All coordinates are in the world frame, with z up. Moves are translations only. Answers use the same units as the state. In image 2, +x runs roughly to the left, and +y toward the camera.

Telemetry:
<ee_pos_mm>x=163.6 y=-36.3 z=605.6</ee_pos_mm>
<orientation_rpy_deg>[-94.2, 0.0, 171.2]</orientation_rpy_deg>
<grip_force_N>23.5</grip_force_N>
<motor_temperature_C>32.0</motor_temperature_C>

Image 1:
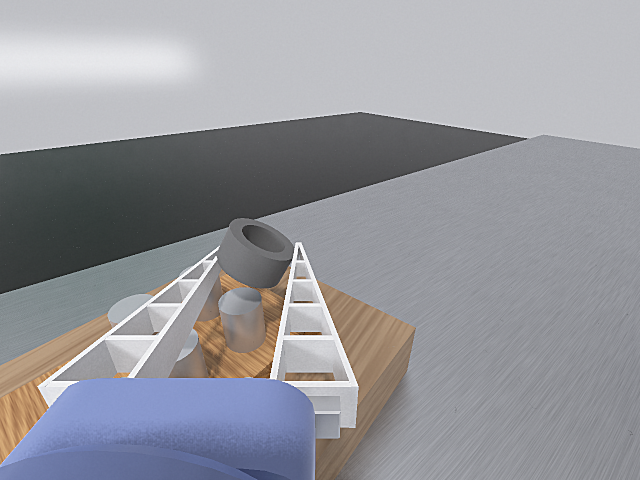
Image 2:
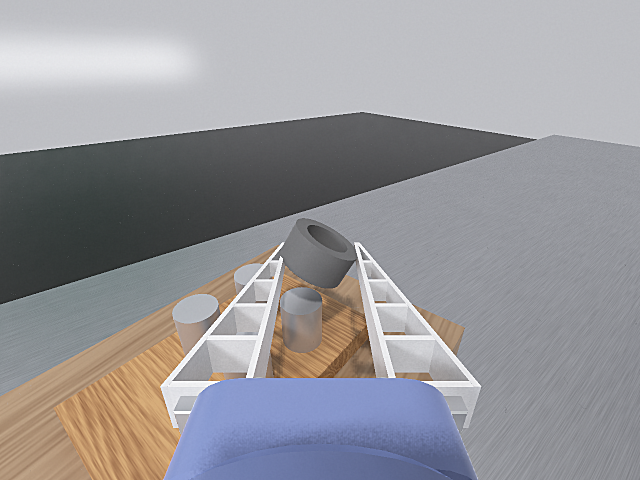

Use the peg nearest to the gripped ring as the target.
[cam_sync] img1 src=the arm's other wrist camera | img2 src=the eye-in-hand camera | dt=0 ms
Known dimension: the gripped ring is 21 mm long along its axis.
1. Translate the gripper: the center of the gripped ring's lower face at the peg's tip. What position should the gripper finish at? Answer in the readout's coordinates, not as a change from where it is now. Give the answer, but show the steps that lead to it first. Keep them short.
Now at x=163.6 y=-36.3 z=605.6
Move by x=7.2 y=9.1 z=-18.2
x: 163.6 + 7.2 = 170.8
y: -36.3 + 9.1 = -27.2
z: 605.6 - 18.2 = 587.4
Answer: x=170.8 y=-27.2 z=587.4
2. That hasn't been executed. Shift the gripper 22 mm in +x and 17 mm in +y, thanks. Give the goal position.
x=185.6 y=-19.3 z=605.6
